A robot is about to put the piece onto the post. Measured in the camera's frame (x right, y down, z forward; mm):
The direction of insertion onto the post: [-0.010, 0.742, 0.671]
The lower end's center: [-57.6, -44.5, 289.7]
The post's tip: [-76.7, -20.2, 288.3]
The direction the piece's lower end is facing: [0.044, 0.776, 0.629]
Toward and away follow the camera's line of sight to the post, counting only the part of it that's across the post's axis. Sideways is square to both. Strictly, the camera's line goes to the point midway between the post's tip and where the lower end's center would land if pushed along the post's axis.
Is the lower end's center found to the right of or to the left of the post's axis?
right
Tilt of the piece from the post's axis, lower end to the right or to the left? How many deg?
2° right
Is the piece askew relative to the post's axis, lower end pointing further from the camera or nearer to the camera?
nearer
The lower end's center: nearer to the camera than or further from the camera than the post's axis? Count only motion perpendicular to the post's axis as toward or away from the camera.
further
